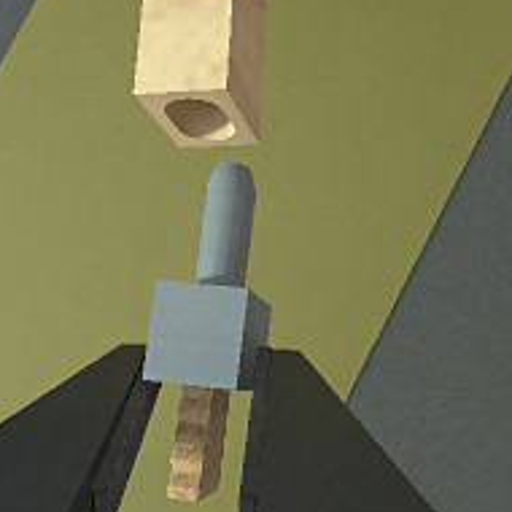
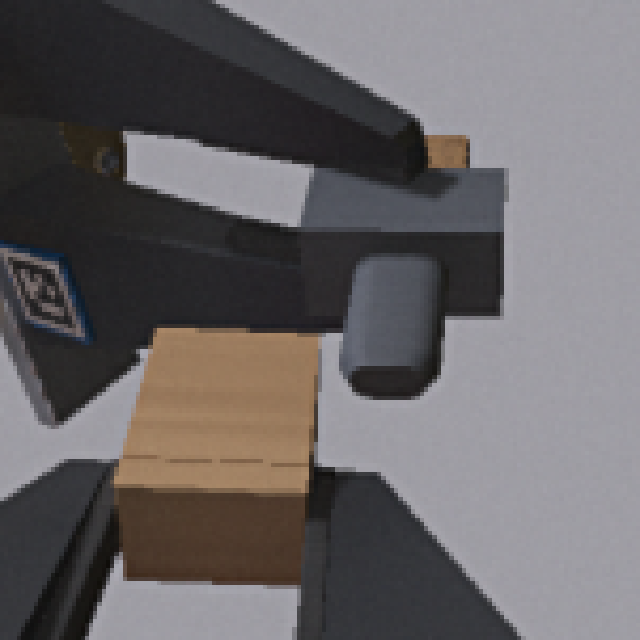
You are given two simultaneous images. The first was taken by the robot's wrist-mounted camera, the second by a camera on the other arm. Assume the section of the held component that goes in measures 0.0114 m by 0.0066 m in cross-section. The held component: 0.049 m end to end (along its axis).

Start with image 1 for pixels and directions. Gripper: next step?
Swing the held component's rear end 3.5° right and 6.3° to the near side, pivoting on its tip. Twist it 5.7° counterclockwise, as seen from its rear end. Shift the held component 5.5 mm left and 14.9 mm to the near side. Then push it straight in.

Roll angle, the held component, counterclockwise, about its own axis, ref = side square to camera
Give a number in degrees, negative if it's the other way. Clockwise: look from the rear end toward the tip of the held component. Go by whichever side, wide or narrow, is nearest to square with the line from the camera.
12.3

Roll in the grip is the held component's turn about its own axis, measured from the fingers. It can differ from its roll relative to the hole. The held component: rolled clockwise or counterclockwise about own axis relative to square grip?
counterclockwise

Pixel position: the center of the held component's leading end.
(235, 170)

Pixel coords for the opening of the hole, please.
(200, 120)

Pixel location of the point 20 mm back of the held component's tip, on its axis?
(219, 297)

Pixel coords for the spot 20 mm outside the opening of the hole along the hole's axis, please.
(190, 262)

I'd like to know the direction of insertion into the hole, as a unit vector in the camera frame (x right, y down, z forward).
[0.04, -0.97, 0.24]

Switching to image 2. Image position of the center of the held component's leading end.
(387, 382)

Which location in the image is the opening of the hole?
(239, 377)

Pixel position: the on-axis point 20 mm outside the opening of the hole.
(256, 278)

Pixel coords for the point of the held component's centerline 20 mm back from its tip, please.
(402, 272)

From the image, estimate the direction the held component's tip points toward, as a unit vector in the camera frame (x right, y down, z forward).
[-0.10, 0.66, -0.74]

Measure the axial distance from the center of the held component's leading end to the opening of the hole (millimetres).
0.9

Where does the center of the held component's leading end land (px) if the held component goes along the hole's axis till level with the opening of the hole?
(387, 387)

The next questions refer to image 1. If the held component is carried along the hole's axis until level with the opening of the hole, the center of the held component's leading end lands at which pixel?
(235, 164)

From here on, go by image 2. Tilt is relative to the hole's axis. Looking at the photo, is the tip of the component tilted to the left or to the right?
To the left.
